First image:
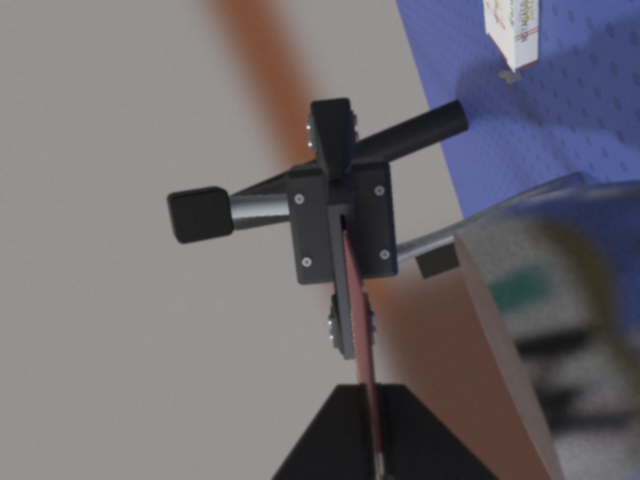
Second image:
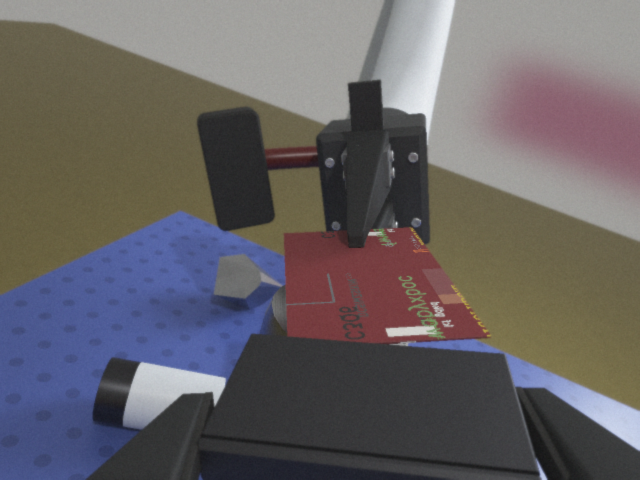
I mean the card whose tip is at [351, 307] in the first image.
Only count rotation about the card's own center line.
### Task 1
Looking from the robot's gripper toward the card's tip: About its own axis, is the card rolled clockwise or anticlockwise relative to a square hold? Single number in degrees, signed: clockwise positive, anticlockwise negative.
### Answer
-5.2
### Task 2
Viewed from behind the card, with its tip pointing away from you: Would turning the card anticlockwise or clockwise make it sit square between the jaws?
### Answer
clockwise
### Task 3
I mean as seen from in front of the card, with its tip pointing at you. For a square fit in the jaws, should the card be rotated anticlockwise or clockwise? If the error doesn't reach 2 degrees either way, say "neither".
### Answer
anticlockwise
